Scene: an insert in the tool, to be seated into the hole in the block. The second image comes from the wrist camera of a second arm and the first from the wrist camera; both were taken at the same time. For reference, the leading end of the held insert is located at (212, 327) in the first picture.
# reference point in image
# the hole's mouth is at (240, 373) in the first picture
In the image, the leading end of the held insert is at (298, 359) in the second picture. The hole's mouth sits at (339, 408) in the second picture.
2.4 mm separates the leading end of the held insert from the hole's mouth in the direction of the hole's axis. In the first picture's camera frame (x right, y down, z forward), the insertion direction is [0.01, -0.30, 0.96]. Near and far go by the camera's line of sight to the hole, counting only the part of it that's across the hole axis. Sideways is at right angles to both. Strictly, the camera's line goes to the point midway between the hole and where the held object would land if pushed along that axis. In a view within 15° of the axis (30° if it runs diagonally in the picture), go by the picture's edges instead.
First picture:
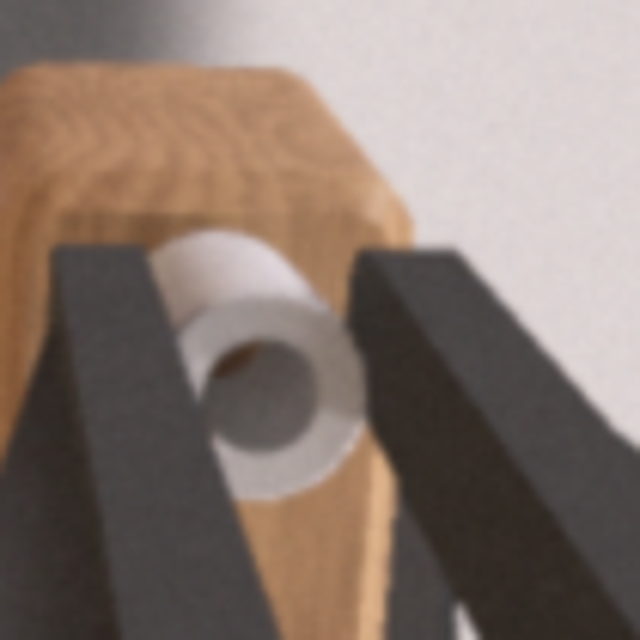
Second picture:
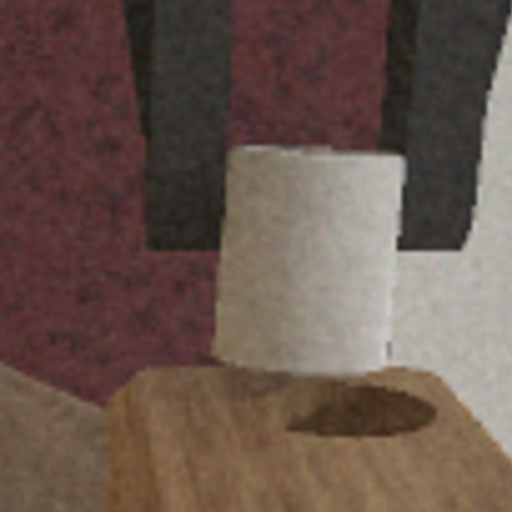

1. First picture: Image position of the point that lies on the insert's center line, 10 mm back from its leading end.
(244, 373)
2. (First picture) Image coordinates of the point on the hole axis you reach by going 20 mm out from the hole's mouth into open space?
(298, 516)
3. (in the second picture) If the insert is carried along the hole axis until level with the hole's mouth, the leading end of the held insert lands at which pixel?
(296, 392)
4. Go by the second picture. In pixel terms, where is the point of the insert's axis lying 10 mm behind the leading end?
(310, 215)
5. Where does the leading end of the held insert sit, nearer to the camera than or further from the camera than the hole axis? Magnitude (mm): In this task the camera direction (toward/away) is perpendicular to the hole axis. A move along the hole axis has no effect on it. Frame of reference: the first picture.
Nearer, 4.6 mm
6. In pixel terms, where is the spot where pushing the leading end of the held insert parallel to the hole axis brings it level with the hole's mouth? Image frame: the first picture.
(206, 314)
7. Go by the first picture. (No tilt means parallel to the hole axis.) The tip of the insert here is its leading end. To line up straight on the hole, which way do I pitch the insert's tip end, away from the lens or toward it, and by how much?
Toward the lens, 5°
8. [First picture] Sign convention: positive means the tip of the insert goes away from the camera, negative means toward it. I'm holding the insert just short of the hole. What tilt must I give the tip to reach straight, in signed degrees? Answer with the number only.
-5
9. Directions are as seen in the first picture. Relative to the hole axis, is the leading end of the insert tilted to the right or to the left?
Left
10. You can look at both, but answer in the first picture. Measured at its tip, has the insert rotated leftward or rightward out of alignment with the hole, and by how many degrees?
Leftward, 4°
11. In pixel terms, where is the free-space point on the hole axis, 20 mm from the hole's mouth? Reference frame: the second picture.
(360, 110)
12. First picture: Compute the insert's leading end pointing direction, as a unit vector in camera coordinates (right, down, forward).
[-0.03, -0.20, 0.98]
